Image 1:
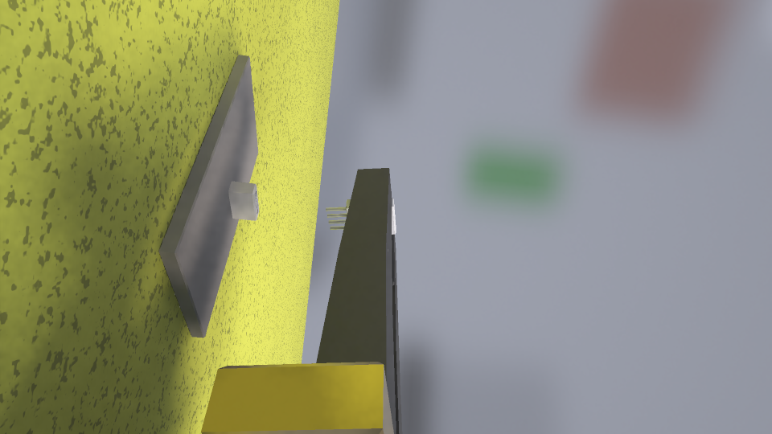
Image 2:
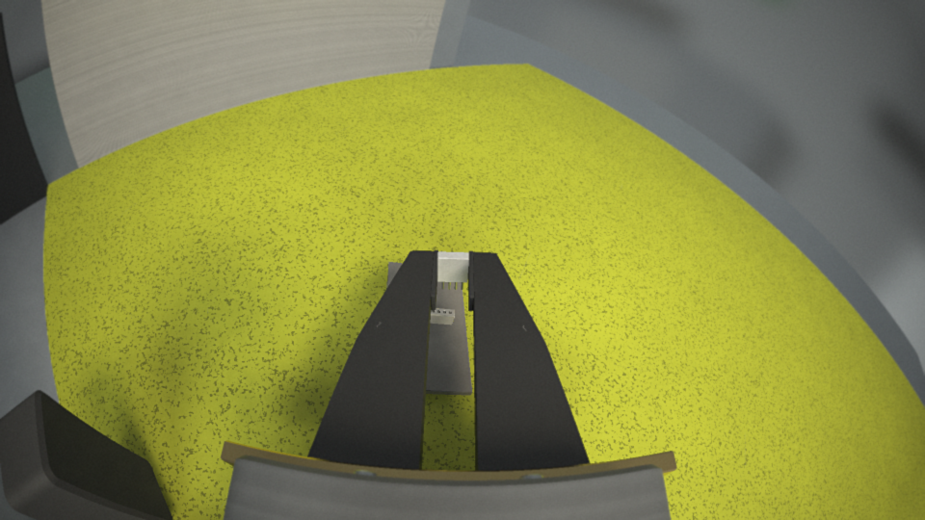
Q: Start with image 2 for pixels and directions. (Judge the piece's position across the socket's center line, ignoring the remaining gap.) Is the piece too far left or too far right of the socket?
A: right
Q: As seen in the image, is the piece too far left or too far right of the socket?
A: Too far right
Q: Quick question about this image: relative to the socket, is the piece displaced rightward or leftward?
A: It's displaced rightward.
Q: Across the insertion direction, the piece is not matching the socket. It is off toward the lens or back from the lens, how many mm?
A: Toward the lens, 2.8 mm.
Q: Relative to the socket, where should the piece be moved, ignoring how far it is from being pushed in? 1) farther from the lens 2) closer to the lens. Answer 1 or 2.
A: 1
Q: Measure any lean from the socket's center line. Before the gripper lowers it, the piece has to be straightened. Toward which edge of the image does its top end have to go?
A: Right
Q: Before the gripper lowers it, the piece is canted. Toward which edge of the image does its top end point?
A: Left
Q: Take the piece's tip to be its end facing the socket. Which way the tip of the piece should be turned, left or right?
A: It should be turned to the left.
